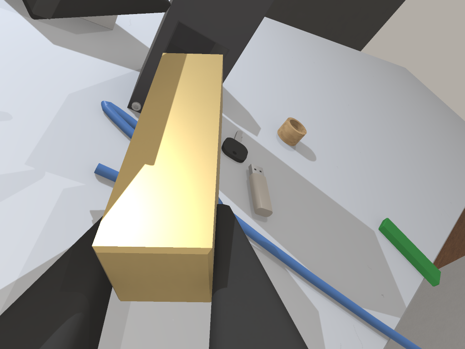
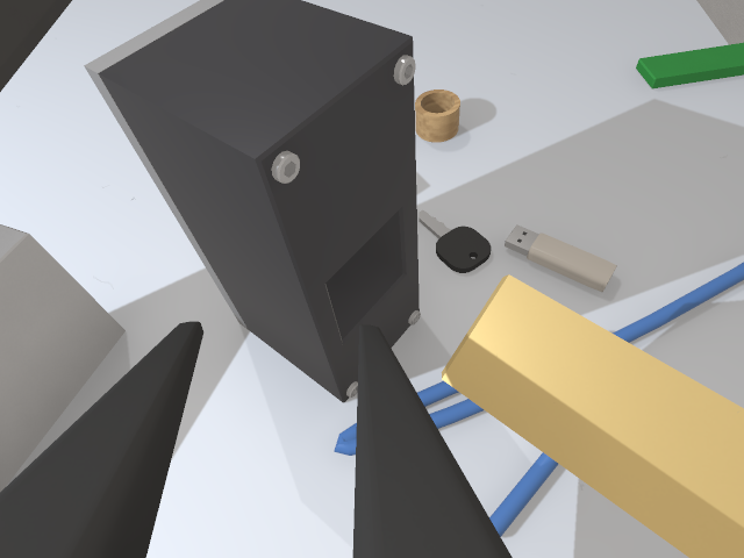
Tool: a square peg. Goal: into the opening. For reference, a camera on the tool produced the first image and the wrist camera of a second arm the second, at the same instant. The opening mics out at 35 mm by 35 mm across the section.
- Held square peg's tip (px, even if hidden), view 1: (194, 80)
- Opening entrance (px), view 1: (192, 59)
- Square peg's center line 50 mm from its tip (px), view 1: (185, 134)
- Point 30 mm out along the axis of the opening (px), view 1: (189, 81)
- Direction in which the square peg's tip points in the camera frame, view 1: [0.00, -0.70, 0.71]
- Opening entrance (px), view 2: (371, 278)
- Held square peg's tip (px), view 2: (482, 330)
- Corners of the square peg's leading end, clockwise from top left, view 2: (503, 276), (516, 294), (465, 373), (441, 372)
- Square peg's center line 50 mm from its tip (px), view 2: (659, 443)
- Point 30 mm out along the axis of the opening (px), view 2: (447, 324)
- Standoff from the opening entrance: 41.4 mm
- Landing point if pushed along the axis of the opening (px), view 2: (369, 263)
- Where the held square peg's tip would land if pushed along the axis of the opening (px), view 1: (198, 49)
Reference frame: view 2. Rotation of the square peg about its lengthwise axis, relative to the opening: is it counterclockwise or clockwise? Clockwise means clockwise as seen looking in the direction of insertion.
Counterclockwise
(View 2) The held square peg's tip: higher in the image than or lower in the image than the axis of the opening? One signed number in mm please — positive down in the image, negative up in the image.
-4.0
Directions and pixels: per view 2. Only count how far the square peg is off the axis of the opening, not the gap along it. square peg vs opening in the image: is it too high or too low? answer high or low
high
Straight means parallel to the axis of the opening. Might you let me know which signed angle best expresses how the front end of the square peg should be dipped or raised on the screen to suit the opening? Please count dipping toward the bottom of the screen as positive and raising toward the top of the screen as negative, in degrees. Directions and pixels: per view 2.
+2°
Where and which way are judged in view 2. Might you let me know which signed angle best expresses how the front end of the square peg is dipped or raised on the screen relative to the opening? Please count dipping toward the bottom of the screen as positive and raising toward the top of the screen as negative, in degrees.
-2°
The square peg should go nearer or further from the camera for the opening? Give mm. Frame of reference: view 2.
Further, 7.3 mm.
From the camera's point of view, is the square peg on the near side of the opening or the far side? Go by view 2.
The near side.
